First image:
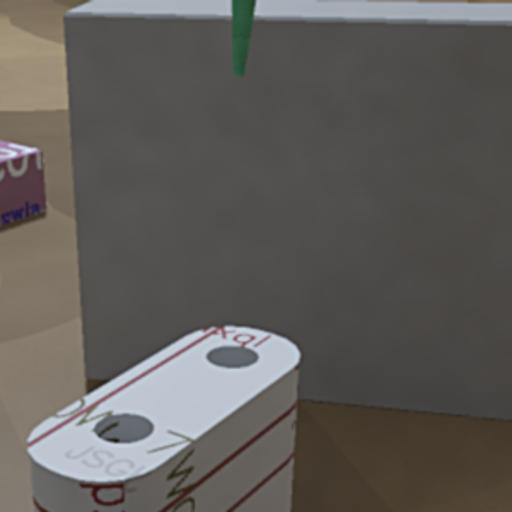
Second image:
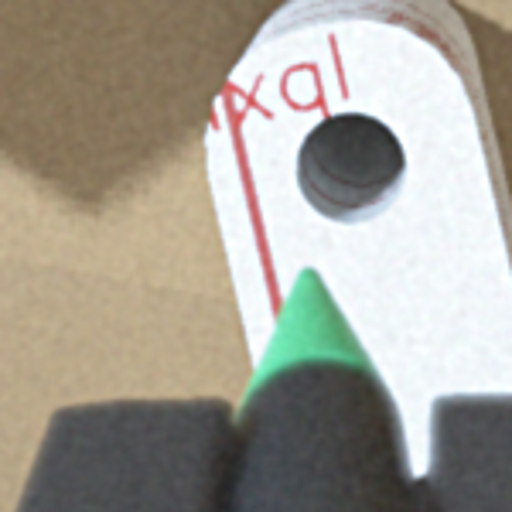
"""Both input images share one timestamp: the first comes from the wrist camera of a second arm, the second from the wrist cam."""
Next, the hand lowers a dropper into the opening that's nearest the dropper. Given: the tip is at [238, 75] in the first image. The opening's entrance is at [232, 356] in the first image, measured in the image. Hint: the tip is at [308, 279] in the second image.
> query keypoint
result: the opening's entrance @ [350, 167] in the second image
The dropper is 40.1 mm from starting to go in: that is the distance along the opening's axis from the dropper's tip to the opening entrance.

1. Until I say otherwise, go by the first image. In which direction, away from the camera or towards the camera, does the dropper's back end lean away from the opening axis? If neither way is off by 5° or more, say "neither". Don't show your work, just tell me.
neither
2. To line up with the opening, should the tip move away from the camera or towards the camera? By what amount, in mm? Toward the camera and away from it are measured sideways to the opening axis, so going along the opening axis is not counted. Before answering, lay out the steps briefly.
Tip at [238, 75], opening at [232, 356]
Gap along the axis ≈ 40.1 mm
Pushed straight in, it lands at [232, 354]
Its miss has a component of 1.8 px away from the camera
Scale that way ≈ 2.97 px/mm
Offset = 1.8 / 2.97 = 0.6 mm
=> Towards, 0.6 mm
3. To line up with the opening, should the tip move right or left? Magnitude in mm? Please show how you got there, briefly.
Tip at [238, 75], opening at [232, 356]
Gap along the axis ≈ 40.1 mm
Pushed straight in, it lands at [232, 354]
Its miss has a component of 0.1 px right
Scale that way ≈ 6.76 px/mm
Offset = 0.1 / 6.76 = 0.0 mm
=> 0.0 mm
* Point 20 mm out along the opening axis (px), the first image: [235, 226]
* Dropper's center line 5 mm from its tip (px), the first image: [241, 34]
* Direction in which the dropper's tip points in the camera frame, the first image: [-0.04, 0.84, 0.54]
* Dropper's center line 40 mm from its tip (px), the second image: [321, 476]
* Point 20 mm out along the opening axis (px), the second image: [335, 220]
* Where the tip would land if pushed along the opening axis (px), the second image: [344, 161]
